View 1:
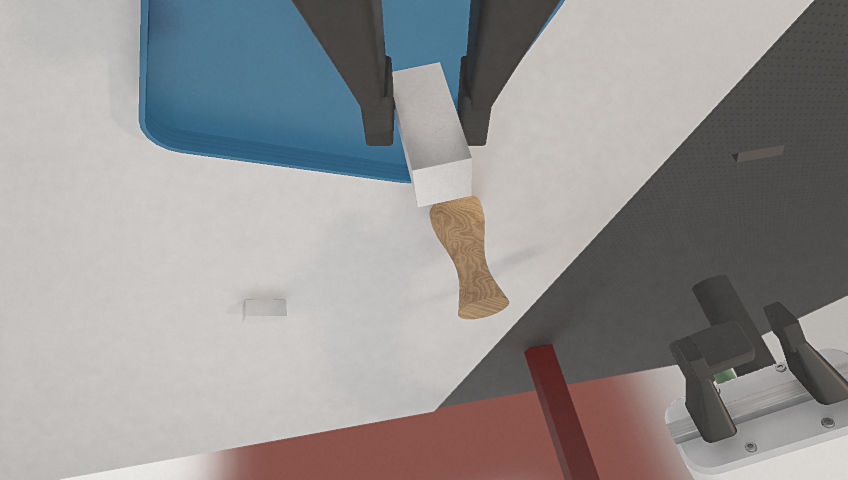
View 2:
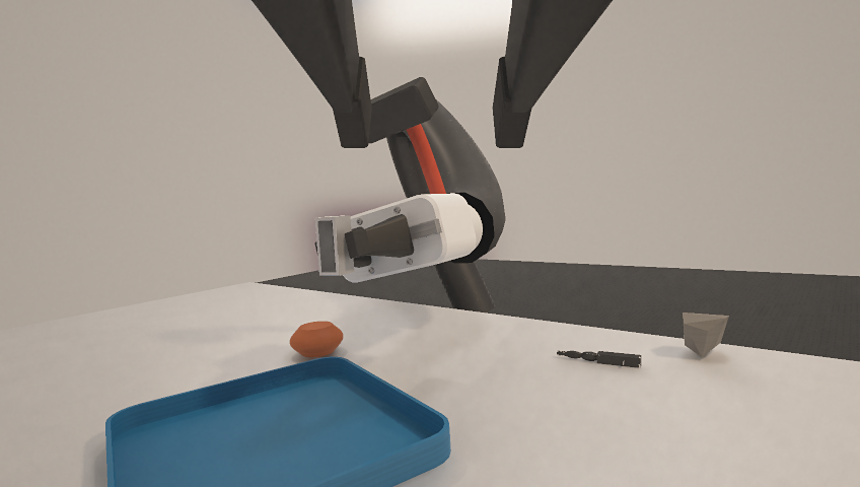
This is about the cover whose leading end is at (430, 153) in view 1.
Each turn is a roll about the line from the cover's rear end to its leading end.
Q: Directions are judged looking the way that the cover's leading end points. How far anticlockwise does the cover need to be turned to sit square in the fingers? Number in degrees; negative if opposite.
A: -12
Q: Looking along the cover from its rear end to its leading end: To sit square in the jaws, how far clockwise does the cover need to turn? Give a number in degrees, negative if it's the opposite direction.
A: +12
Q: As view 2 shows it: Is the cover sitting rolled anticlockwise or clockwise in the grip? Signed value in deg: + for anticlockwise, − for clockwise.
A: -12
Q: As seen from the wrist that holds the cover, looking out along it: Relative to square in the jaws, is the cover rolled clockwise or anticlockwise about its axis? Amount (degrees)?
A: Anticlockwise, 12°
